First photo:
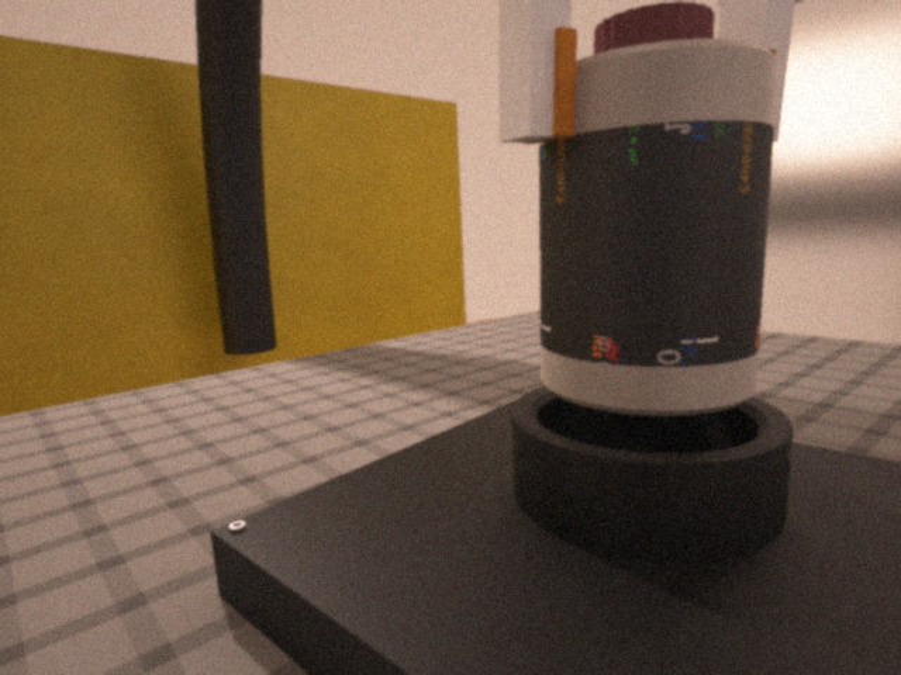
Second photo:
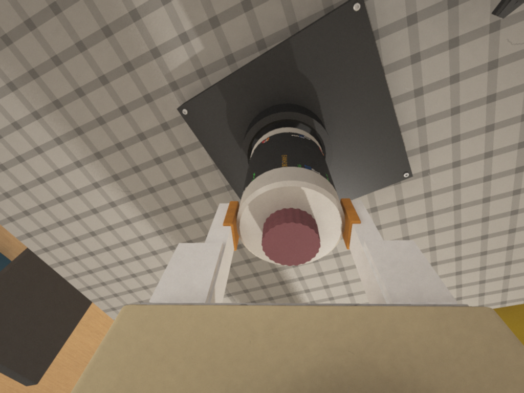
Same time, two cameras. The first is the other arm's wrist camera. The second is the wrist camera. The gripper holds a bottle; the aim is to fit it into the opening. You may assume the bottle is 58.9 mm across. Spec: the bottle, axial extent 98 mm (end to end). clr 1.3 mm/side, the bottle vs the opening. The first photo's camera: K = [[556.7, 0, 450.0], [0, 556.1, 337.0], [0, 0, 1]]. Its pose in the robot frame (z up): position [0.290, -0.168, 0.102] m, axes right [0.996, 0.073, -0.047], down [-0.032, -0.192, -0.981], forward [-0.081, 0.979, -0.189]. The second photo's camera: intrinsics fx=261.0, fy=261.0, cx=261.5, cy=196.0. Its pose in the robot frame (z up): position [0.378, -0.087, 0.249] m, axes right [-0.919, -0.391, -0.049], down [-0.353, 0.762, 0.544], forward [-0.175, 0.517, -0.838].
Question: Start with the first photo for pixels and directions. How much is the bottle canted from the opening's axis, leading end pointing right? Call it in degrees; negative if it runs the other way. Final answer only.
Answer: 0

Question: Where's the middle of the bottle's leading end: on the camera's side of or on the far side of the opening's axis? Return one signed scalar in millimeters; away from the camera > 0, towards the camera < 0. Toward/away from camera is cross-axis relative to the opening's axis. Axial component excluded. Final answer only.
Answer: 0.0

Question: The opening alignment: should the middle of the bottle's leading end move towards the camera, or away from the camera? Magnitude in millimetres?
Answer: 0.0 mm
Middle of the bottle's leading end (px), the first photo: (641, 384)
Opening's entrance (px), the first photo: (641, 410)
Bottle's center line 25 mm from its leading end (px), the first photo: (644, 300)
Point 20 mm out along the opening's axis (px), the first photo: (642, 344)
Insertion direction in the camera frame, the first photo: [0.05, 0.98, 0.19]
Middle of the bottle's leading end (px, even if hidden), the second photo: (286, 162)
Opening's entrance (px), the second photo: (286, 158)
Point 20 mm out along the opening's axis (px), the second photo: (286, 168)
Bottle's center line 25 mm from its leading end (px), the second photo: (287, 176)
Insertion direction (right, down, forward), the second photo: [0.05, -0.54, 0.84]
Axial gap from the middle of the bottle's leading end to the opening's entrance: 7.8 mm
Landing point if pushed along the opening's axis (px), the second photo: (286, 158)
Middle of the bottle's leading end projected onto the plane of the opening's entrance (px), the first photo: (641, 410)
